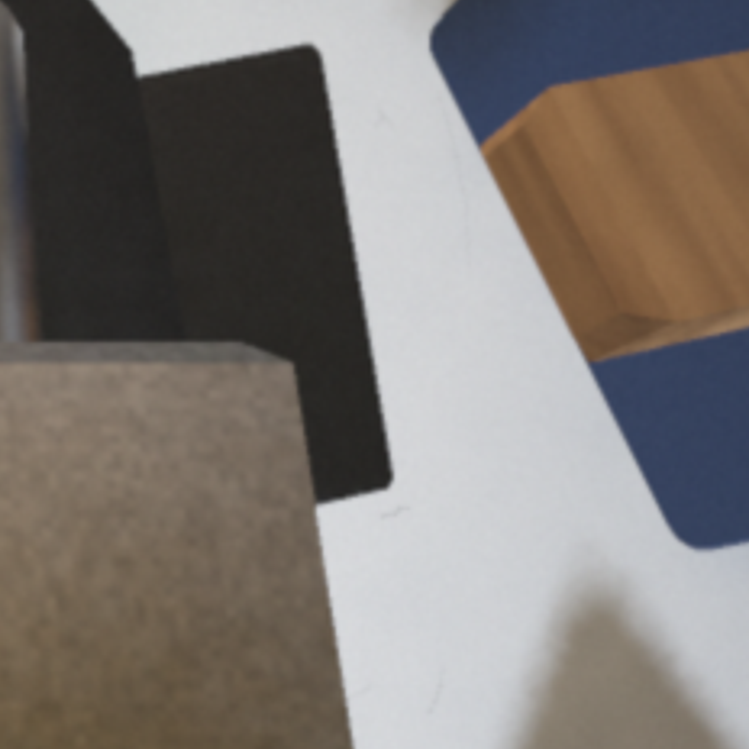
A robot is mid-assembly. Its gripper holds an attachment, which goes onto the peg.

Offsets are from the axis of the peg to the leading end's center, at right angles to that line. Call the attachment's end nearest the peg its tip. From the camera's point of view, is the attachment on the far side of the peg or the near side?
The near side

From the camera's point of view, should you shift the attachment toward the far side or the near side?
The far side

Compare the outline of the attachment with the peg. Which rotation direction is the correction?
Counterclockwise

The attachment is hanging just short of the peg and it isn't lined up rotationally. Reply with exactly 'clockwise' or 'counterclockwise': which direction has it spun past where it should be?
clockwise

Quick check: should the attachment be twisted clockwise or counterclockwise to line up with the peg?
counterclockwise

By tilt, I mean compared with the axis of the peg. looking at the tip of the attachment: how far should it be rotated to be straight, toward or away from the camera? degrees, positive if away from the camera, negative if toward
+4°

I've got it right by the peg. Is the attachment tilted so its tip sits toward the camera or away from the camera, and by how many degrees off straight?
Tip toward the camera, 4°

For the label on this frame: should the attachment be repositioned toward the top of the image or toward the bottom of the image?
Bottom

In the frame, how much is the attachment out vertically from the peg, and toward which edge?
1.1 mm, toward the top edge

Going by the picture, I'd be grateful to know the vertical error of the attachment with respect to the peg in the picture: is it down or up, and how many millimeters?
Up, 1.1 mm
